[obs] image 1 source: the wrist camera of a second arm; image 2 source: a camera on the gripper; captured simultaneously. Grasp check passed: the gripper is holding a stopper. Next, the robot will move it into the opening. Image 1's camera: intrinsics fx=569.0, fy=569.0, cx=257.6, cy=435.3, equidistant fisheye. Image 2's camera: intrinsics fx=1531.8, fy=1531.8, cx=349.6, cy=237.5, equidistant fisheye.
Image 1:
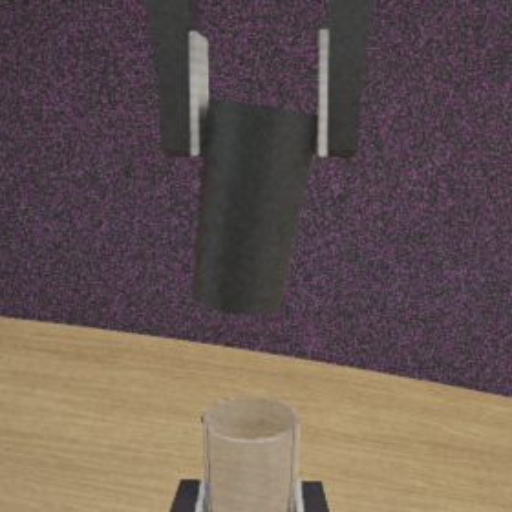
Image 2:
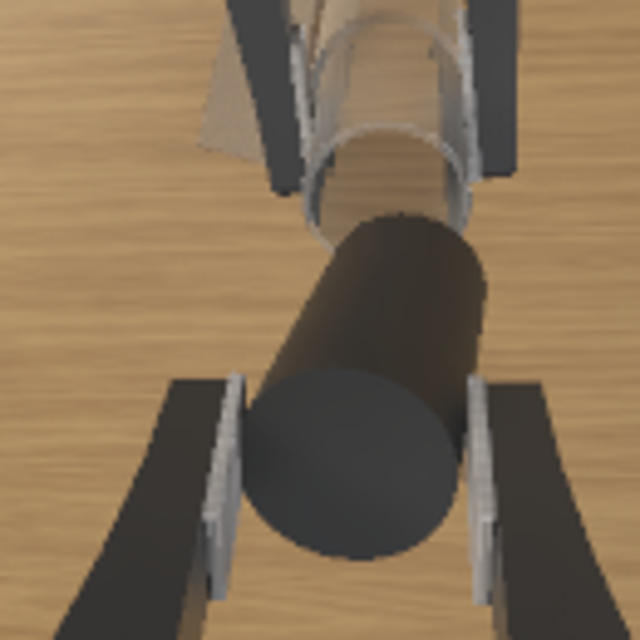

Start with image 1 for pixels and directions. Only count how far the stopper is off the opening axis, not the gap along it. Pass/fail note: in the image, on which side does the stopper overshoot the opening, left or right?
Left

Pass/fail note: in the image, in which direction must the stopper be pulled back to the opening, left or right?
Right

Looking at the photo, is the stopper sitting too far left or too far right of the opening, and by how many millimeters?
Too far left, 3 mm

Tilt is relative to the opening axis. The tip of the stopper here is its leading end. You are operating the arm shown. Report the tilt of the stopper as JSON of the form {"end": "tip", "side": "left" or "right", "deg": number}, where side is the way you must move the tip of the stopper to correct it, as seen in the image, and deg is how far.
{"end": "tip", "side": "right", "deg": 7.6}

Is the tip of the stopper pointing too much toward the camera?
No

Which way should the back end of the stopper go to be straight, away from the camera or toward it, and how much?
Away from the camera, 3.5 degrees.

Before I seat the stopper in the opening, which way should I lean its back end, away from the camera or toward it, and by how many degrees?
Away from the camera, by 3.5 degrees.

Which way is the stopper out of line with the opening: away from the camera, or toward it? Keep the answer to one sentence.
It is out of line toward the camera.

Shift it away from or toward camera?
Away

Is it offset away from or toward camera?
Toward
